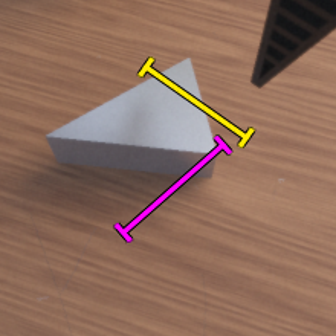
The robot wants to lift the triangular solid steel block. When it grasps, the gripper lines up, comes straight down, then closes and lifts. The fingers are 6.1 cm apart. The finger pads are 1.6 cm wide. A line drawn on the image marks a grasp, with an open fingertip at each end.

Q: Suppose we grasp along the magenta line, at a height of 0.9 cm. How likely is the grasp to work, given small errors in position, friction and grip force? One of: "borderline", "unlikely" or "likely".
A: unlikely
